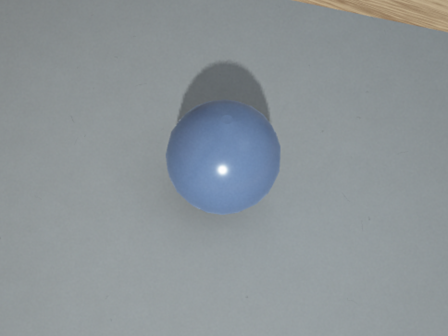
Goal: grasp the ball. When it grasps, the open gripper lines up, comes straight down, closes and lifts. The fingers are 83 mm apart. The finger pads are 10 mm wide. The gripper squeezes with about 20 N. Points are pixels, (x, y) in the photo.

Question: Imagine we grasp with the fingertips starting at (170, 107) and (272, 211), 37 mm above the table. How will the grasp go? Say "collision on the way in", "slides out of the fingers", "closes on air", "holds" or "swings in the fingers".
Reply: holds
